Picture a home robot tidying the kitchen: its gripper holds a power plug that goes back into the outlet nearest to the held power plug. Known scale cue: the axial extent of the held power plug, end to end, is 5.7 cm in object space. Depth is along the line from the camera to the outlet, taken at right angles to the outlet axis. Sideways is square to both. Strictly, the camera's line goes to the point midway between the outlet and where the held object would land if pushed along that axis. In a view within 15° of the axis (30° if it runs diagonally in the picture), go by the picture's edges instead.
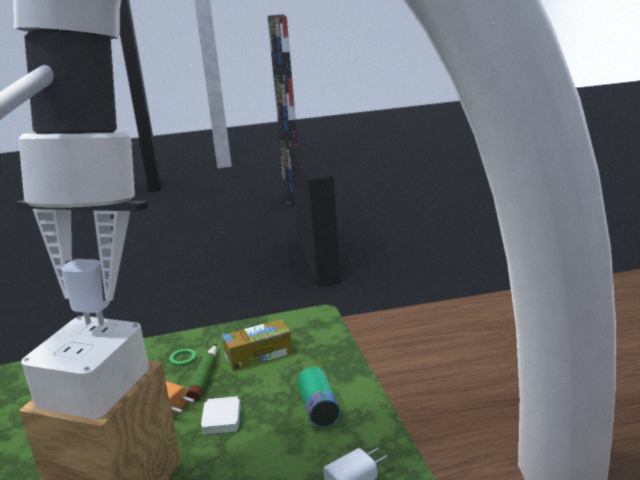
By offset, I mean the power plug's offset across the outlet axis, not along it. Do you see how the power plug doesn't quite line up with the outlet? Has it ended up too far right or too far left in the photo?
It's ended up too far left.

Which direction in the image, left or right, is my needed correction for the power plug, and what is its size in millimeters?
Right, 2 mm

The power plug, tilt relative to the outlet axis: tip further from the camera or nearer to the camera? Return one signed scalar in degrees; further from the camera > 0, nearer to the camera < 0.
0.0
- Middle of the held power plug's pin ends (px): (95, 324)
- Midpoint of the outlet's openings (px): (98, 329)
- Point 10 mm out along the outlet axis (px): (96, 319)
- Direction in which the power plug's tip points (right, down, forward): [0.07, 0.92, 0.40]
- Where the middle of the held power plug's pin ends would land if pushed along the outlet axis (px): (96, 330)
